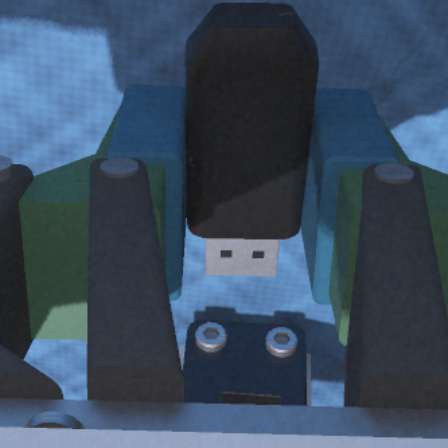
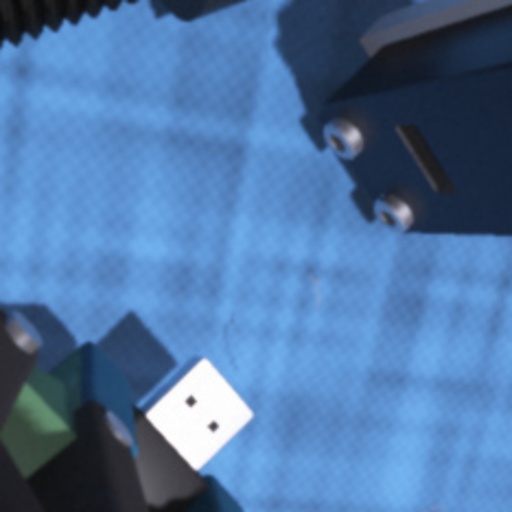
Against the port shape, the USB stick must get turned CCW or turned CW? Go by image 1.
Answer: CW

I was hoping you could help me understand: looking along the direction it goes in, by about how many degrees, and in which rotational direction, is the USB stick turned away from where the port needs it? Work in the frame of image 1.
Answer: 3° counterclockwise

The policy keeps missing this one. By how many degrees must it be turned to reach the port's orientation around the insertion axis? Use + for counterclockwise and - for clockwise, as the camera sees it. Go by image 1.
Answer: -3°

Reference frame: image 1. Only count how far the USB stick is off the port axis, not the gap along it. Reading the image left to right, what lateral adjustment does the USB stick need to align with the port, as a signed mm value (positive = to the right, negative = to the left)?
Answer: +3.4 mm
